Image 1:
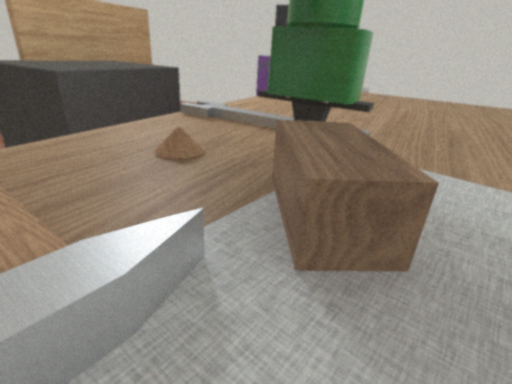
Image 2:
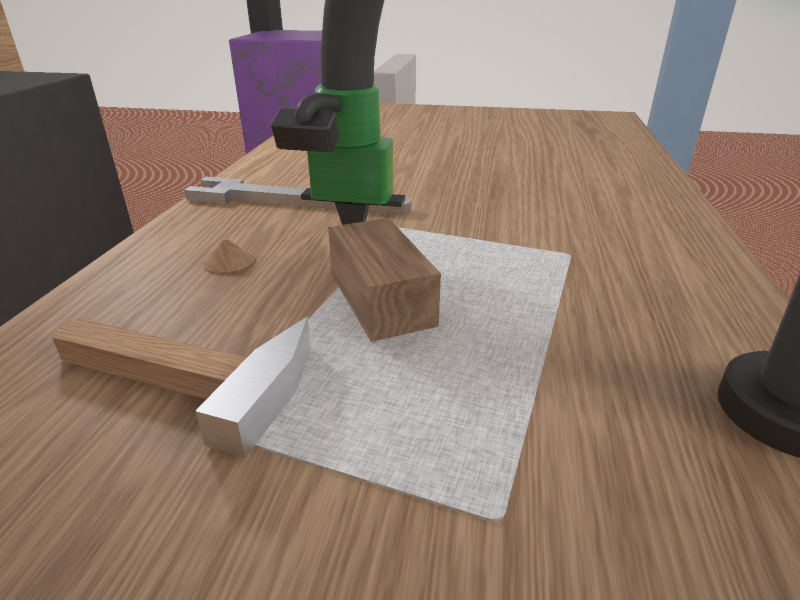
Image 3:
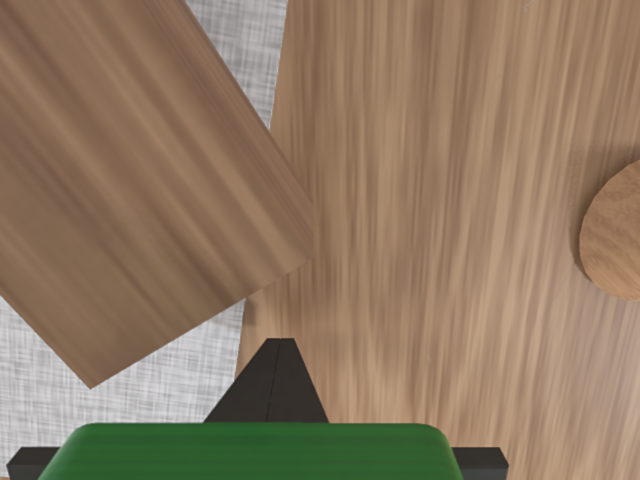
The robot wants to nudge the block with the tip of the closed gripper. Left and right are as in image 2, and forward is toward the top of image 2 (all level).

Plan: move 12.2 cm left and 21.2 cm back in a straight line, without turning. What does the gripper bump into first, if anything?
The block
